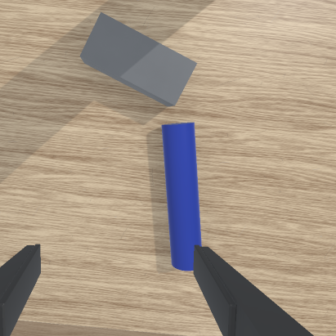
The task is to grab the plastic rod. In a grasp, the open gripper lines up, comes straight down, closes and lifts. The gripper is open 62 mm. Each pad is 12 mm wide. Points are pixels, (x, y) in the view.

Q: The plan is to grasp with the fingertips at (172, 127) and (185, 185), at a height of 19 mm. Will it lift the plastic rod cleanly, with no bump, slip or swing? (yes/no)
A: no
